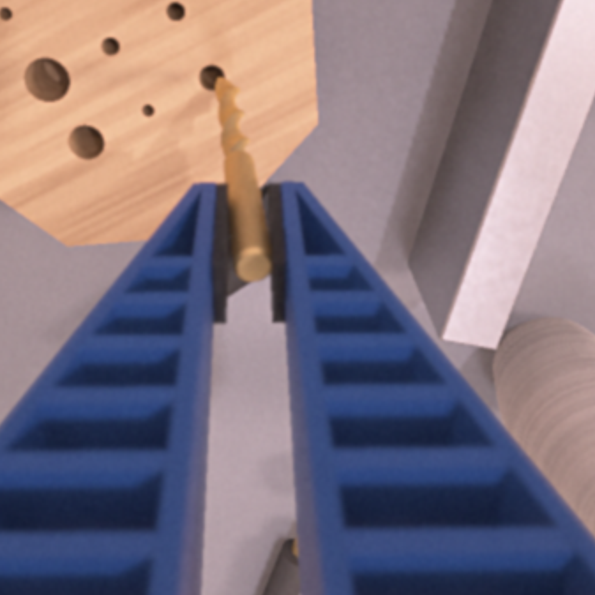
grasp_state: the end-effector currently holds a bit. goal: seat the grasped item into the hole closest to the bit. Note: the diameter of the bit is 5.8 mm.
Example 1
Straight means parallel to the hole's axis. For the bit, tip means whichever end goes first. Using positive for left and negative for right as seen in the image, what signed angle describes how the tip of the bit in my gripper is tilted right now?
4.1°

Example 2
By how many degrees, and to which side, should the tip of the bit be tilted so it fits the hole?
4.1° to the right

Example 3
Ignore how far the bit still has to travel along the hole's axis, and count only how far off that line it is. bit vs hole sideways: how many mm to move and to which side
4 mm, left

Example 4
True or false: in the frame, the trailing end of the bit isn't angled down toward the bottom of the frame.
False
